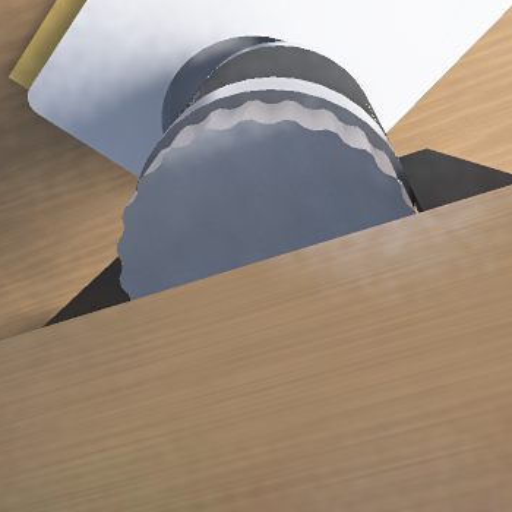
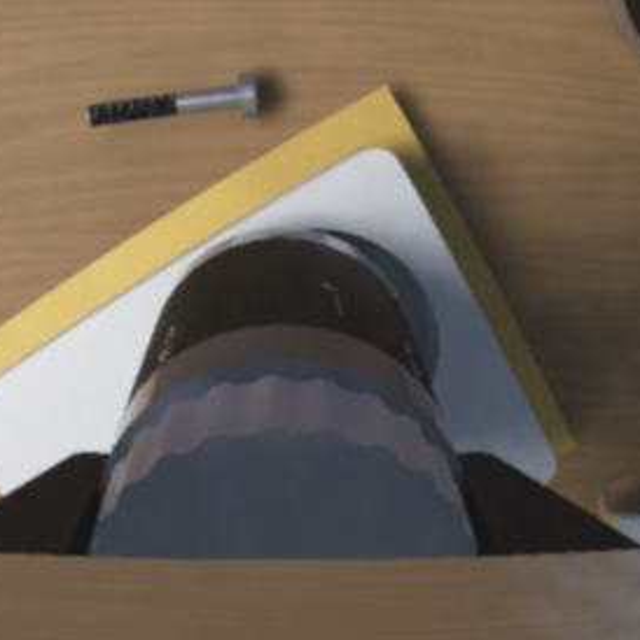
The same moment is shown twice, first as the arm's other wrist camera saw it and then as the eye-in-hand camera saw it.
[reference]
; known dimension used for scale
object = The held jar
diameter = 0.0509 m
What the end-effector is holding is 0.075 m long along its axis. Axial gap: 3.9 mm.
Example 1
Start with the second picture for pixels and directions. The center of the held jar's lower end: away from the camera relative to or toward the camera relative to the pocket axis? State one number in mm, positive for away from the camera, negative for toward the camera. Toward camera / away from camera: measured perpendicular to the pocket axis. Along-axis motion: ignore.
-3.5
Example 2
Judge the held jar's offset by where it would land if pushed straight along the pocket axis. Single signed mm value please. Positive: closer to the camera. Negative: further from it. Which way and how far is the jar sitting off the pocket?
3.5
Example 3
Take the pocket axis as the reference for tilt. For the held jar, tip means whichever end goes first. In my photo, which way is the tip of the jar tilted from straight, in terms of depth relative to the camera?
Toward the camera
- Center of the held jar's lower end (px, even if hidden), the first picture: [281, 132]
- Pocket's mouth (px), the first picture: [253, 125]
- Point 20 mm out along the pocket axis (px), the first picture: [253, 158]
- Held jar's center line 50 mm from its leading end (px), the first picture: [275, 203]
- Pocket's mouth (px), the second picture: [316, 352]
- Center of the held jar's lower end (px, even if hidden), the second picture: [281, 344]
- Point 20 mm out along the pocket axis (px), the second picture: [320, 381]
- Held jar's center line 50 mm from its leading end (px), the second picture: [282, 482]
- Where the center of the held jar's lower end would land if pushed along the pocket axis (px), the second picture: [281, 339]
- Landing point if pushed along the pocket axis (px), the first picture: [281, 126]
